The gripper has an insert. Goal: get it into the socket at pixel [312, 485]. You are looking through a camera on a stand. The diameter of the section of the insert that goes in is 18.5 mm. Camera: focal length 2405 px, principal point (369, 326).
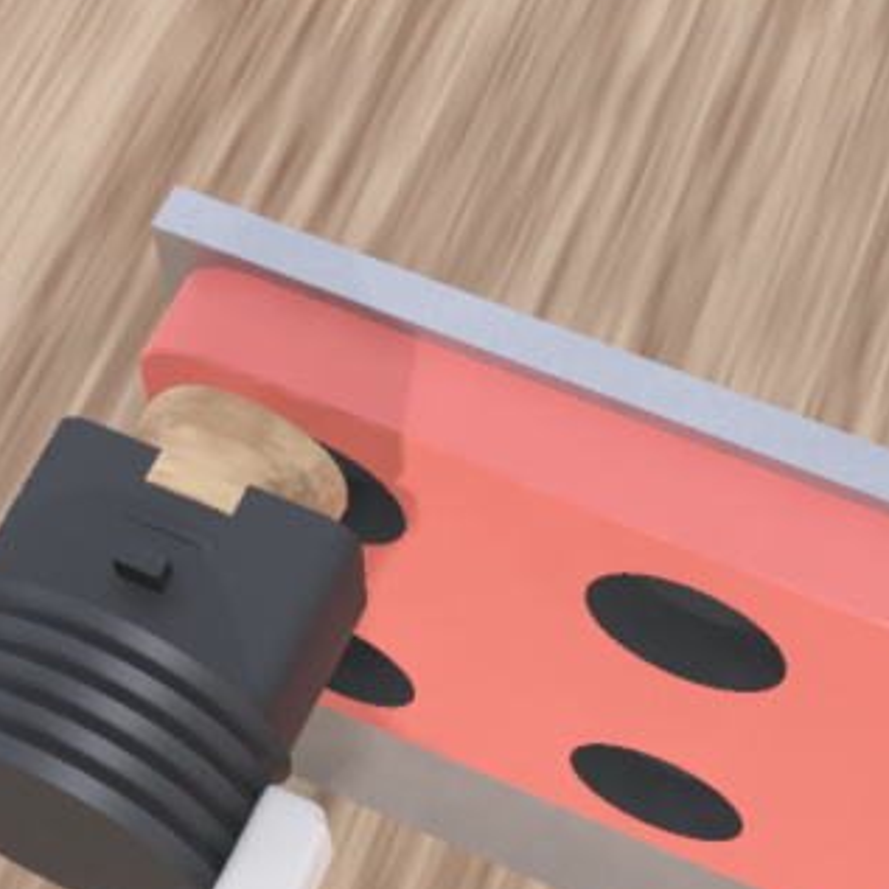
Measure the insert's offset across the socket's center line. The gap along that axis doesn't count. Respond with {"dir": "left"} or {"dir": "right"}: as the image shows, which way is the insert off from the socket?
{"dir": "left"}
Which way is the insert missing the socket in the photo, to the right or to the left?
It's missing it to the left.
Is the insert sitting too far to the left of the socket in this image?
Yes
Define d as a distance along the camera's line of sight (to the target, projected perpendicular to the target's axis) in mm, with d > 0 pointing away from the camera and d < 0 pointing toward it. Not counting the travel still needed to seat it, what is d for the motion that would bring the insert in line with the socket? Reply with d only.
24.2
